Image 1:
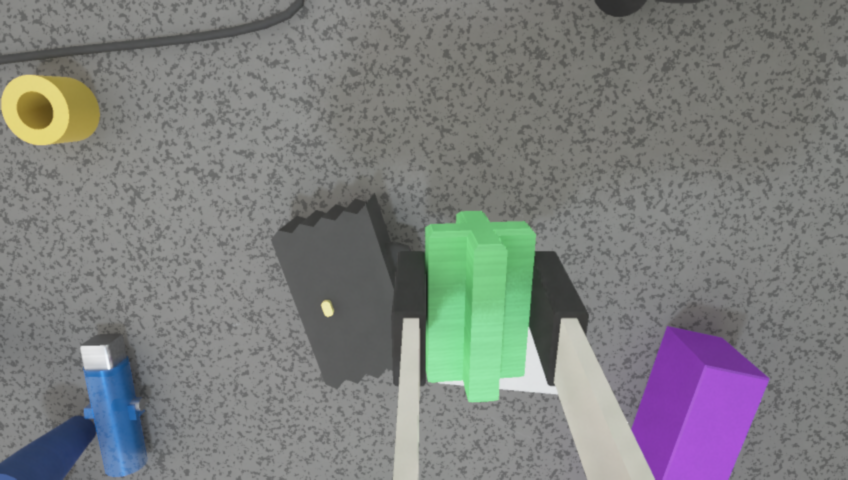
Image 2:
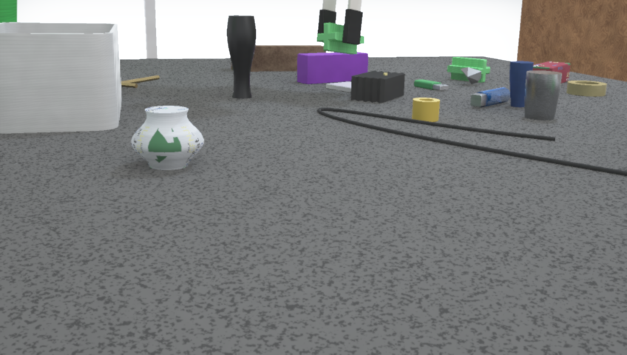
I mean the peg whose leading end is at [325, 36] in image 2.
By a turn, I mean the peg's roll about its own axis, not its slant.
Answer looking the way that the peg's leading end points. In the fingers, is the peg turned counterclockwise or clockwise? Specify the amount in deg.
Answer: 6° clockwise
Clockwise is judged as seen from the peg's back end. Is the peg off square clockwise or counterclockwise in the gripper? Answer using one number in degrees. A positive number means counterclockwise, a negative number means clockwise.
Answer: -6
